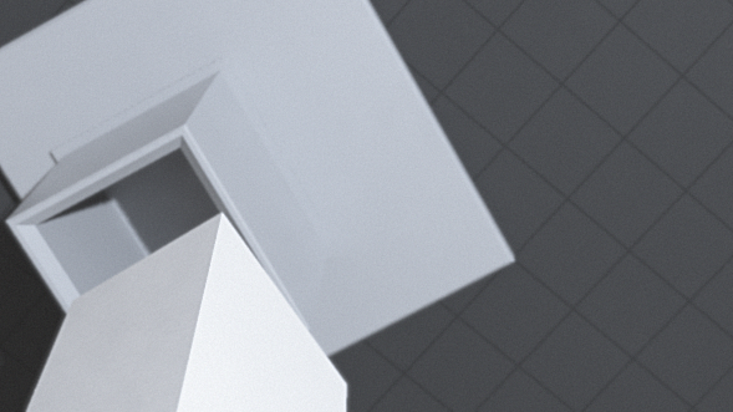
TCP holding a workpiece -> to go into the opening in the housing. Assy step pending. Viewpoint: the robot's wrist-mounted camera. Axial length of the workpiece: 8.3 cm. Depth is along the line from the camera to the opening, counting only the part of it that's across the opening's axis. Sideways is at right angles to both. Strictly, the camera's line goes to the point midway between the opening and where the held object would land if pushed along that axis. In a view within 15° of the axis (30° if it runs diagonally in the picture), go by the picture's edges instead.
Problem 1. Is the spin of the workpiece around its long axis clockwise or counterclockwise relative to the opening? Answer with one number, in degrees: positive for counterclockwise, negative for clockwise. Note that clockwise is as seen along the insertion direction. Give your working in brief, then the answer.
Across its tip, its midline runs from (138, 384) to (285, 299)
Matched to the opening, that would run from (136, 381) to (287, 302)
So it's rolled about 3° counterclockwise
Answer: 3
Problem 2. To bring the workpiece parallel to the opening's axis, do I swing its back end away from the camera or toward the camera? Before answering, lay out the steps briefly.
If it were straight, the workpiece would be seen about 26° from end-on
It's seen about 29° from end-on
Its back end leans 29 - 26 = 3° away from the camera, so its tip points toward the camera
Answer: Toward
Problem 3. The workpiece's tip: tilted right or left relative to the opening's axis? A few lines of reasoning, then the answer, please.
Tip at (211, 342)
10 mm back along its center line: (204, 380)
If it were straight, that would be at (199, 374)
The difference has a component of 6.3 px right
At about 7.78 px/mm, that's 6.3 / 7.78 = 0.8 mm
Its back end leans asin(0.8 / 10) = 5° that way, so its tip points left
Answer: Left
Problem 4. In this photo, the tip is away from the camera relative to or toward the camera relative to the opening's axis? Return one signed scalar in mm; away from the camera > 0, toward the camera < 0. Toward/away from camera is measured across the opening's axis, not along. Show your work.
Tip at (211, 342), opening at (159, 277)
Gap along the axis ≈ 47.3 mm
Pushed straight in, it lands at (254, 225)
Its miss has a component of 85.7 px toward the camera
Scale that way ≈ 5.53 px/mm
Offset = 85.7 / 5.53 = 15.5 mm
Answer: -15.5
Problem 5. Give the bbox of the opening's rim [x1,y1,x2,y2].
[31, 150, 284, 398]
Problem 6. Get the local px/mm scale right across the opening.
5.9
